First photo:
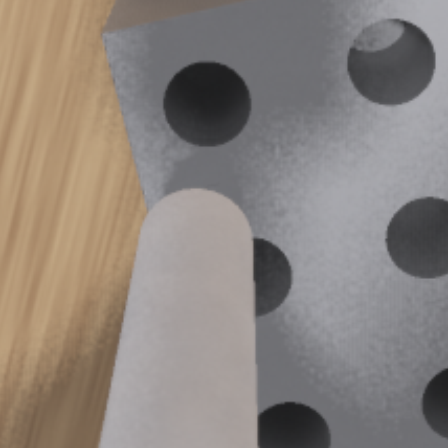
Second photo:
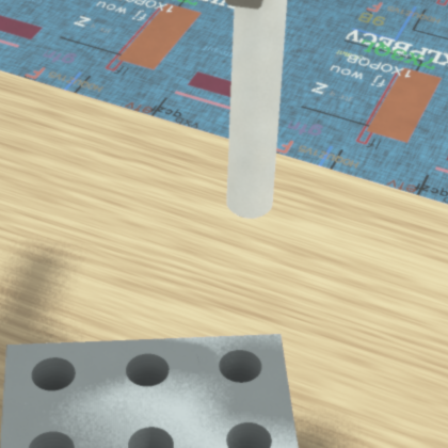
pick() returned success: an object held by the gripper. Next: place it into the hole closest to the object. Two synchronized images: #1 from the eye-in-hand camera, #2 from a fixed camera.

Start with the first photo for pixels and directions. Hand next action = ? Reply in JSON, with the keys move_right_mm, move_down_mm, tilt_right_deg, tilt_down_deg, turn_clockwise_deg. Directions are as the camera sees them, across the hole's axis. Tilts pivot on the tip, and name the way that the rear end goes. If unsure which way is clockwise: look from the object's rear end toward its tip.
{"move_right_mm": -0.1, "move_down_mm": 0.0, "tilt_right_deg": 0, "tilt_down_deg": 0, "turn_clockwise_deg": 0}
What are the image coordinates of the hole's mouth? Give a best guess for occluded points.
(207,104)
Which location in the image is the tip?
(196,240)
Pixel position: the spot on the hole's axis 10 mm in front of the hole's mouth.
(206,117)
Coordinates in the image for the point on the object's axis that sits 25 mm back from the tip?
(190,306)
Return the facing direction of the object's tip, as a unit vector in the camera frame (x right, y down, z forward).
[-0.01, -0.29, 0.96]
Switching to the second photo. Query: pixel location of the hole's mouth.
(240,366)
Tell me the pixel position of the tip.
(249,204)
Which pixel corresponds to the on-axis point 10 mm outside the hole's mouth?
(241,347)
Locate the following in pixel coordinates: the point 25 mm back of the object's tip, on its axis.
(252,144)
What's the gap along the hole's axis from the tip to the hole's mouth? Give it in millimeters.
78.6 mm
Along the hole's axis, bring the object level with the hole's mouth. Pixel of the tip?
(240,366)
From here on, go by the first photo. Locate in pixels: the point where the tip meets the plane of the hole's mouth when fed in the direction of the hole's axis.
(208,104)
